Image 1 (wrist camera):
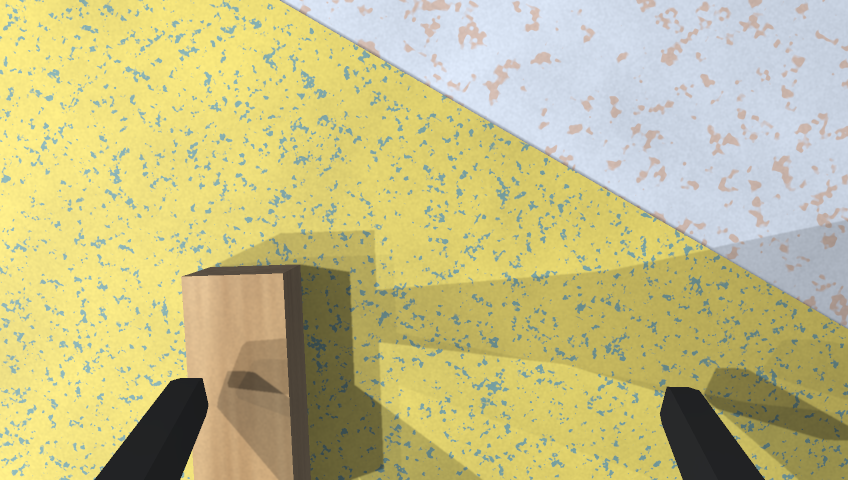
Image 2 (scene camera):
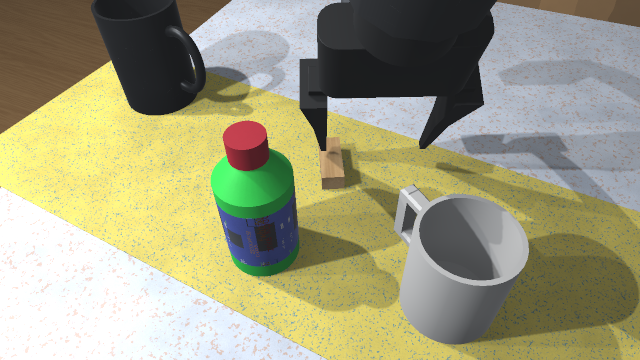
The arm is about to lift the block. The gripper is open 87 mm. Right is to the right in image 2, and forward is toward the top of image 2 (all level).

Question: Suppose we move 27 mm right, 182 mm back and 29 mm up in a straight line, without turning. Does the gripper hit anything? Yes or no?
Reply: Yes
